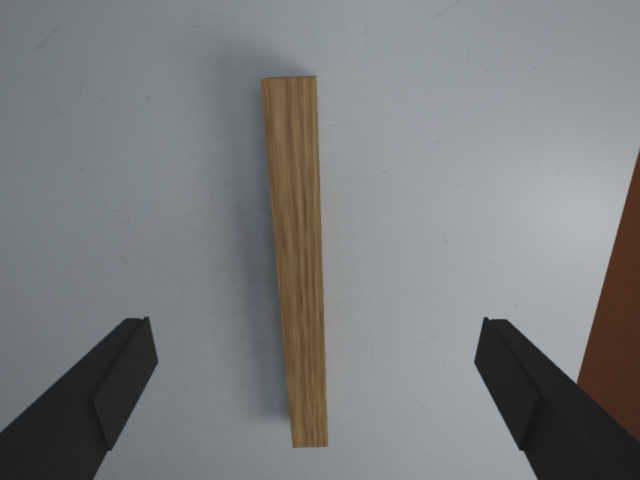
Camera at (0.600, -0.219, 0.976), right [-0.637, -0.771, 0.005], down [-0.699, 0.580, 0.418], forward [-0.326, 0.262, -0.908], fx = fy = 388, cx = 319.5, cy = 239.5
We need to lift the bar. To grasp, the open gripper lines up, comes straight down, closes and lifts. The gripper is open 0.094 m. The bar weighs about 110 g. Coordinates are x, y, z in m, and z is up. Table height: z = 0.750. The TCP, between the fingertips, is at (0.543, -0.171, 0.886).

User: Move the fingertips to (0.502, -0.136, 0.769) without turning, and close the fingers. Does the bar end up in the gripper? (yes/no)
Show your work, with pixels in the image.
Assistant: Open fingertips: (239, 287) and (390, 287)
Their height above the table: 0.019 m
Way in: clear.
The fingers overlap it by 0.008 m from their tips.
Width at the pads: 0.026 m
Once gripped, the pads press on it head-on.
Weight: about 110 g
Center of mass: (302, 292), 0.007 m horizontally from the middle of where it's gripped
The pads can hold that.
Answer: yes
